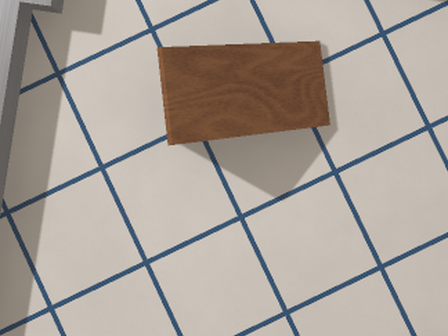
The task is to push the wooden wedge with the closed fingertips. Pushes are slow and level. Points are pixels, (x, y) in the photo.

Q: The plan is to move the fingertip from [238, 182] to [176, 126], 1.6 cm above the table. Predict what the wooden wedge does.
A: It slides, and turns clockwise by about 25° (seen from above).
